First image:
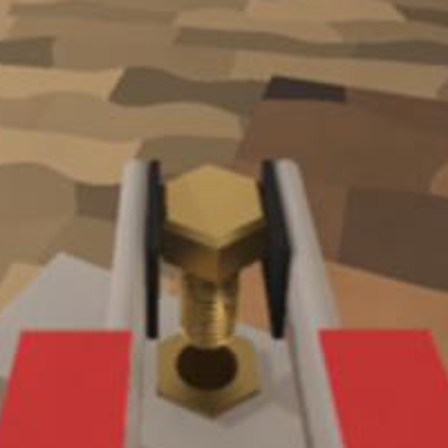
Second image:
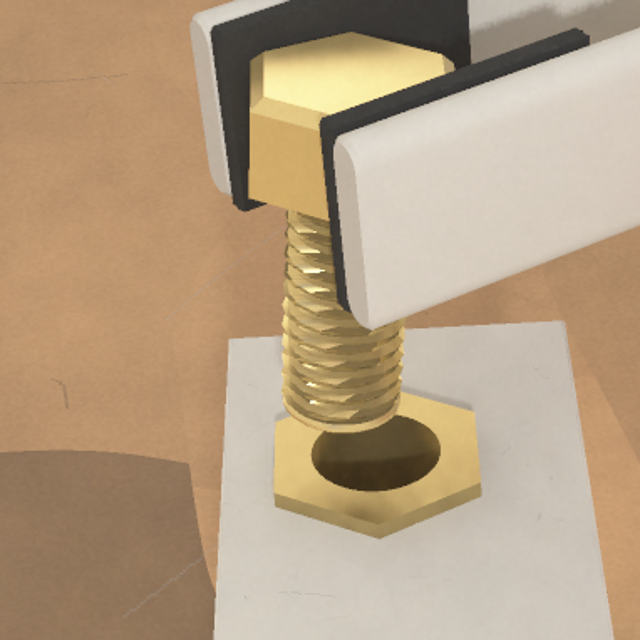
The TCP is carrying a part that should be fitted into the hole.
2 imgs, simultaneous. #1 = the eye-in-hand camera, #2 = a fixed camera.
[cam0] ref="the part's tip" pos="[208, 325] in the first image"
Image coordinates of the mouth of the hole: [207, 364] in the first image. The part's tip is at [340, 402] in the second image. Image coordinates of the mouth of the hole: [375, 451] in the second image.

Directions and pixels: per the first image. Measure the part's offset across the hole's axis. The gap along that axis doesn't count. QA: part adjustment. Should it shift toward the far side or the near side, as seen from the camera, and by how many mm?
Near side, 3.5 mm
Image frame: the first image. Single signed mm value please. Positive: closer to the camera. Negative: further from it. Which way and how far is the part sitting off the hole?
-3.5
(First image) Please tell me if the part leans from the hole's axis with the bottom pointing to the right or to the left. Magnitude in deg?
0 degrees
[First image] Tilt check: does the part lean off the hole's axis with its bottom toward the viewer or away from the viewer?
away
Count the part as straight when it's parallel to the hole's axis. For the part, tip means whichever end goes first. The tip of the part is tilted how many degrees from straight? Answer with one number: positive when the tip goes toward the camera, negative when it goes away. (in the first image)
-6°
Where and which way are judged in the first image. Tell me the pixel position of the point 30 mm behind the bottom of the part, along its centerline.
[212, 219]
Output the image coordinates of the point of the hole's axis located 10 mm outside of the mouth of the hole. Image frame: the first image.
[208, 329]
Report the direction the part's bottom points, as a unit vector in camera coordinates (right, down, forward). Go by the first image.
[0.00, 0.82, 0.57]
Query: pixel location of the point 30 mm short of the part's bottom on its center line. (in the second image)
[352, 126]
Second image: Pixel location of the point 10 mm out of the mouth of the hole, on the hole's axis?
[371, 370]
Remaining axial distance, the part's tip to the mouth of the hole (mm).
7.3 mm
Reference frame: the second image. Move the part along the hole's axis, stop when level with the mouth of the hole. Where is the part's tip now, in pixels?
[344, 462]
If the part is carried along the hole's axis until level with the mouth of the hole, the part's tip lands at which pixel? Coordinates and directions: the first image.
[207, 351]
